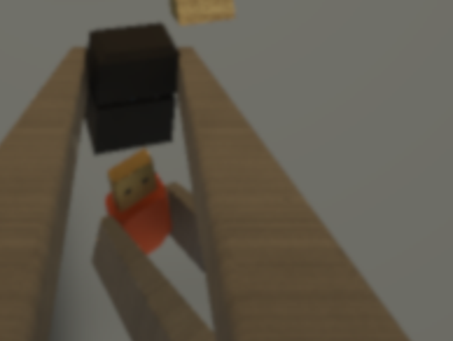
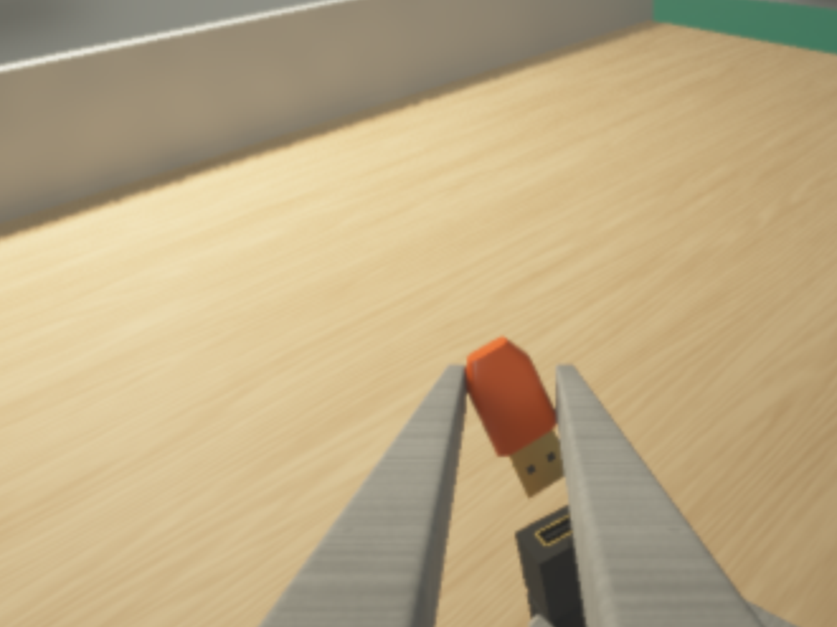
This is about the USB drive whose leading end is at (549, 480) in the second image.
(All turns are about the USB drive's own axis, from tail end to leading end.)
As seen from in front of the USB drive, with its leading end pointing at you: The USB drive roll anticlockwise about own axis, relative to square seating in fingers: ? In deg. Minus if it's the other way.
-12.1

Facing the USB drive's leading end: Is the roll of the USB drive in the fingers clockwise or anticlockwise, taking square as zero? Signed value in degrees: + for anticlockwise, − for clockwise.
-12.1

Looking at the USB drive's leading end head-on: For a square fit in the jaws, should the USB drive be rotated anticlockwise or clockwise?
anticlockwise
